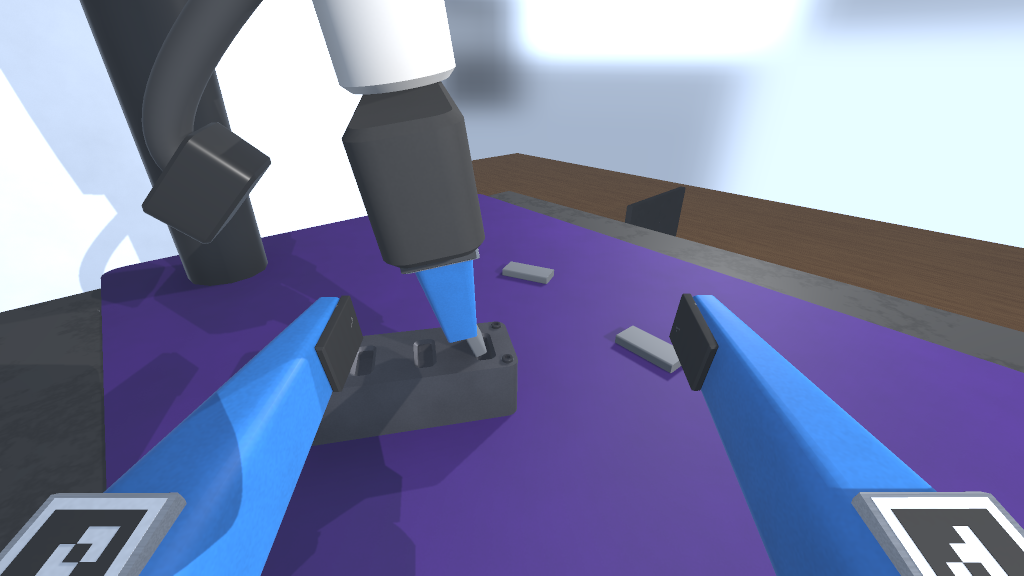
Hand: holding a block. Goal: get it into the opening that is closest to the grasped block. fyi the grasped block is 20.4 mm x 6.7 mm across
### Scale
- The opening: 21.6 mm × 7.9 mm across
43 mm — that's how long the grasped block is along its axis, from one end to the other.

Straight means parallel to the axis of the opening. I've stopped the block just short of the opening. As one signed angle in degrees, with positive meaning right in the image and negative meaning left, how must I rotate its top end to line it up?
21°
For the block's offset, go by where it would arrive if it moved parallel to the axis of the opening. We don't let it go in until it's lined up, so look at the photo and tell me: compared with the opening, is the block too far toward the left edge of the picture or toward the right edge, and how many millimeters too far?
Toward the left edge, 2.3 mm
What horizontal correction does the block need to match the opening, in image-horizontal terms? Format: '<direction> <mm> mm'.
right 2.3 mm
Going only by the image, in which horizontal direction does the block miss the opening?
Leftward
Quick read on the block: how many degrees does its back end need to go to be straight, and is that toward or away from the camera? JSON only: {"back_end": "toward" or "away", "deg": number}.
{"back_end": "away", "deg": 4}
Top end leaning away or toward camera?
toward
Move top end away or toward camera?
away
